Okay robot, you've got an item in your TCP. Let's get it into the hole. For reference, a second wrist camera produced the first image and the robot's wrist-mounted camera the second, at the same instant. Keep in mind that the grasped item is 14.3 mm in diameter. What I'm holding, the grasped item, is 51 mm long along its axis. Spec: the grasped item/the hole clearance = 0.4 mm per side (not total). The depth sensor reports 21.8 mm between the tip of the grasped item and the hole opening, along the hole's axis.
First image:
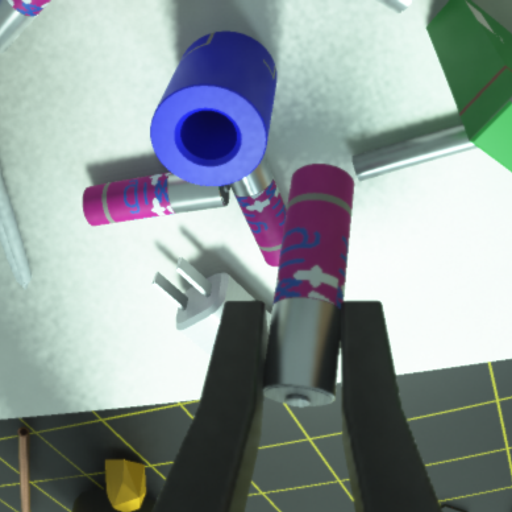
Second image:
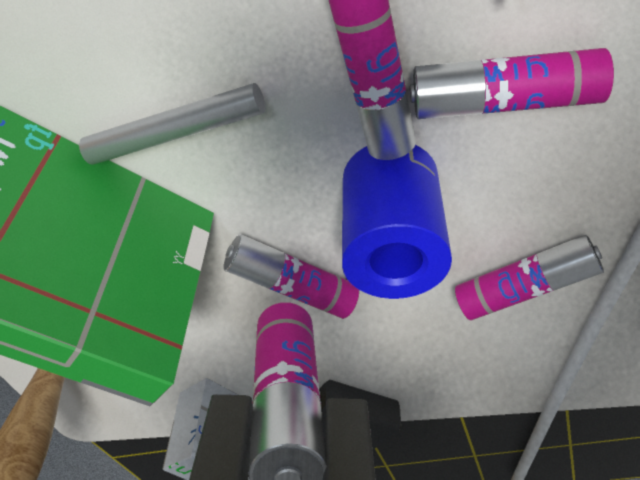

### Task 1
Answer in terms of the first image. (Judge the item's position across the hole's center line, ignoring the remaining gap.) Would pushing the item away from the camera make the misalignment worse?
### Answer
No

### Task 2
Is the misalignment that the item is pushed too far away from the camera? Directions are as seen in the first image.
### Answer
No

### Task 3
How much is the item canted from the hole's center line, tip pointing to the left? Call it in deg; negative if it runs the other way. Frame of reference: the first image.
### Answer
-1.3

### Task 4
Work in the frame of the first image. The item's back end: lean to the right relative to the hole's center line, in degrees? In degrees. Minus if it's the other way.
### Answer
-1.3

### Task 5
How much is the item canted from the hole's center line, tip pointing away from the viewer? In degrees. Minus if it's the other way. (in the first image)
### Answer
-21.1

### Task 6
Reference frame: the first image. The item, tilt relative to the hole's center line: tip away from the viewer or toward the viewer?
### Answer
Toward

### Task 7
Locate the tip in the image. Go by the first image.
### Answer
[323, 181]

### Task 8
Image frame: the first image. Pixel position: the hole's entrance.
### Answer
[207, 138]

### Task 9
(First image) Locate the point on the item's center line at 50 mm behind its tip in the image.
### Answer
[297, 397]

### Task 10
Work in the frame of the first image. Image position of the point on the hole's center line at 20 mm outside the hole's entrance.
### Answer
[194, 181]

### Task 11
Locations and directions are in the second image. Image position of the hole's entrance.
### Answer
[396, 264]

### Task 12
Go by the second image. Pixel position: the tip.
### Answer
[284, 325]

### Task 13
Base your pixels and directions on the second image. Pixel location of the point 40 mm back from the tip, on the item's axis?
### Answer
[287, 436]

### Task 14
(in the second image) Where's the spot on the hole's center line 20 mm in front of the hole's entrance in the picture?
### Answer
[400, 321]

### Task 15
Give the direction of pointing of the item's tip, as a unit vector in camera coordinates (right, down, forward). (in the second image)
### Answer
[-0.06, -0.42, 0.91]

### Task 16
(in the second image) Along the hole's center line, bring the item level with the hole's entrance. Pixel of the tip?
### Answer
[290, 263]

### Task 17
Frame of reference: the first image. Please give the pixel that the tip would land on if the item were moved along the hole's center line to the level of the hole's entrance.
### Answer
[323, 133]
